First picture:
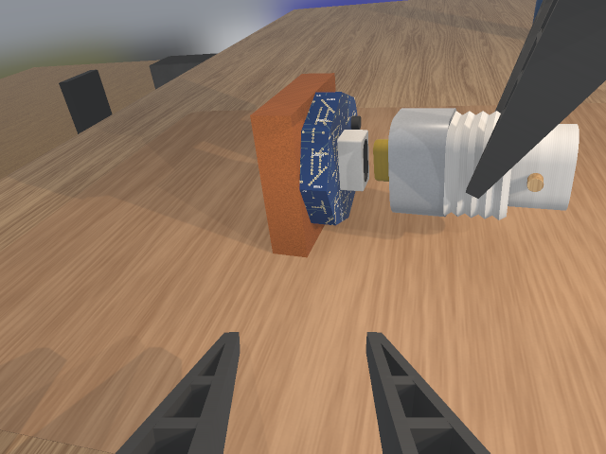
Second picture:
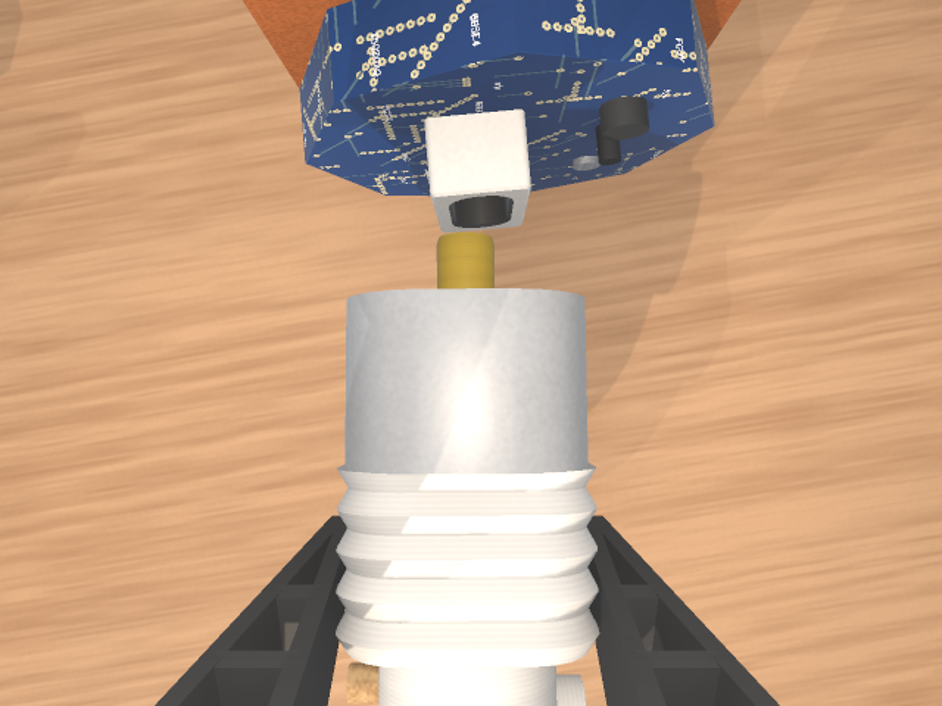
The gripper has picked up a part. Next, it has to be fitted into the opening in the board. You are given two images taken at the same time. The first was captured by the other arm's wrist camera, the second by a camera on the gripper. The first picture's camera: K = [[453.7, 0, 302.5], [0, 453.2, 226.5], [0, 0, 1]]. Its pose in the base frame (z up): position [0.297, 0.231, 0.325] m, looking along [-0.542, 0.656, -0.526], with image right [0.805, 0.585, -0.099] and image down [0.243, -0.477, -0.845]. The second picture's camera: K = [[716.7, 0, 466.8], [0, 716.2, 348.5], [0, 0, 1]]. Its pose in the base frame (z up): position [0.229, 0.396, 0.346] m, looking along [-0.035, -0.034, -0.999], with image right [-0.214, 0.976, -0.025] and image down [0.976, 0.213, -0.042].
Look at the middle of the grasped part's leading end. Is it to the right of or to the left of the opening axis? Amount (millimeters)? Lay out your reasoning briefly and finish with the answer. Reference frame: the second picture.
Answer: Leading end at (465, 247), opening at (481, 213)
Gap along the axis ≈ 5.1 mm
Pushed straight in, it lands at (462, 212)
Its miss has a component of 18.6 px to the left
Scale that way ≈ 6.9 px/mm
Offset = 18.6 / 6.9 = 2.7 mm
So: 2.7 mm left
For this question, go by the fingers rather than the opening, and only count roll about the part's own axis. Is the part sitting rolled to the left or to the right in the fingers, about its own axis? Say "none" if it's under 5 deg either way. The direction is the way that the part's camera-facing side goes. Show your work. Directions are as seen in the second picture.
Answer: Across its leading end, its midline runs from (439, 247) to (491, 246)
Square in the fingers, that would run from (439, 247) to (491, 246)
So it's rolled about 0°
So: none
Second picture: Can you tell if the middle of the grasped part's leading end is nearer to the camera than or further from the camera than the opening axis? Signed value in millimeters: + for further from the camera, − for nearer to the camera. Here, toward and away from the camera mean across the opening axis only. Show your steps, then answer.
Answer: The second picture: leading end at (465, 247), opening at (481, 213)
The first picture: leading end at (376, 160), opening at (365, 160)
Let g be the gap along the axis, d the offset away from the second picture's camera, and s the offset to the right in the second picture
s ≈ -2.7 mm
In the second picture it looks 4.5 mm out along the axis: 0.97 g + 0.23 d = 4.5
In the first picture it looks -0.5 mm across the axis (down is positive): 0.91 d - 0.42 s = -0.5
Solving: g = 5.1 mm, d = -1.8 mm
So: -1.8
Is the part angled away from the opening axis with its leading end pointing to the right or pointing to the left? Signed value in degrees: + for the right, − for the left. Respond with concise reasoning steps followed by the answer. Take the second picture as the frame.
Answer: Leading end at (465, 247)
50 mm back along its center line: (467, 604)
If it were straight, that would be at (495, 599)
The difference has a component of 28.0 px to the left
At about 7.18 px/mm, that's 28.0 / 7.18 = 3.9 mm
Its tail end leans asin(3.9 / 50) = 4° that way, so its leading end points to the right
So: 4
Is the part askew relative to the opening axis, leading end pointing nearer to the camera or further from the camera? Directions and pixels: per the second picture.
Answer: Further
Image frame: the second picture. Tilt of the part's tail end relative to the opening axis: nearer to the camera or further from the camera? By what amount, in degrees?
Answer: 2 deg nearer
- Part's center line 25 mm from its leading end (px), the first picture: (436, 162)
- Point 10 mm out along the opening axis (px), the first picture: (388, 161)
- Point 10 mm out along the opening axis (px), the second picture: (487, 281)
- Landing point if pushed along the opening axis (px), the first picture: (364, 159)
